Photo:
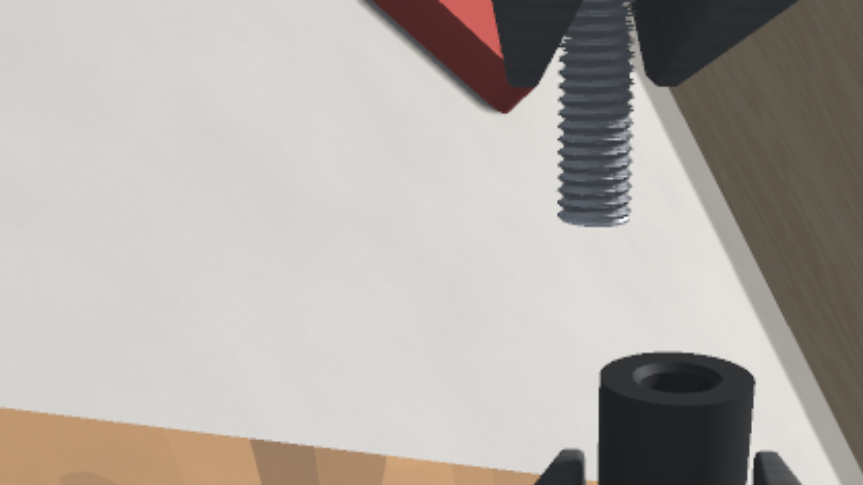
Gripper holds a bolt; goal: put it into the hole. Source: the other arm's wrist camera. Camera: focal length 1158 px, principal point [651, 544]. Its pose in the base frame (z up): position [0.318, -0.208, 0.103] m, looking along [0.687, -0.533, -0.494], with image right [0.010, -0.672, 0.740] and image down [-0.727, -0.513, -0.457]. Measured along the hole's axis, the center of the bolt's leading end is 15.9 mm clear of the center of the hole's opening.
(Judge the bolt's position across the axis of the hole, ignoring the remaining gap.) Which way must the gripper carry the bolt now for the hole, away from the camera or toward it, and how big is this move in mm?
Away from the camera, 8.1 mm.

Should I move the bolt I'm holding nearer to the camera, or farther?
I should move it farther.

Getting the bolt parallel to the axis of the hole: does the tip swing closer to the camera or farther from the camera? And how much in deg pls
0°

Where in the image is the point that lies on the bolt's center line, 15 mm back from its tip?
[597, 13]

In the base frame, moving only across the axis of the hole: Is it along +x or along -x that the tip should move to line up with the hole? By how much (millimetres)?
+x, 7.6 mm

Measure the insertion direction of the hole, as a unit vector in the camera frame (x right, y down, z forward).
[-0.04, 0.88, 0.47]

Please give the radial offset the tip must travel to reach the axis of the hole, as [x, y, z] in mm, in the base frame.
[7.6, -7.2, 3.6]

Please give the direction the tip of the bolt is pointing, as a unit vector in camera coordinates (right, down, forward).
[-0.04, 0.88, 0.47]

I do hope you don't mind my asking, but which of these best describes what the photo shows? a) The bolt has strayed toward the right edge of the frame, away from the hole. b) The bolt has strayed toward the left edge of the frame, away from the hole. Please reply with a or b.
b

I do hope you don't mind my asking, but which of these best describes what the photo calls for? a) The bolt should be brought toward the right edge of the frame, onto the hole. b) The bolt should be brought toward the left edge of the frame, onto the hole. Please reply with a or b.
a

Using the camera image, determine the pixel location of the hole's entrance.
[677, 377]

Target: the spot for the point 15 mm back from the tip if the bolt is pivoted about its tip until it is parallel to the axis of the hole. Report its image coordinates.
[597, 13]

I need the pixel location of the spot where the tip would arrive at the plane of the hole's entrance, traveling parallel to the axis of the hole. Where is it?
[591, 405]

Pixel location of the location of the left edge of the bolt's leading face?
[557, 217]
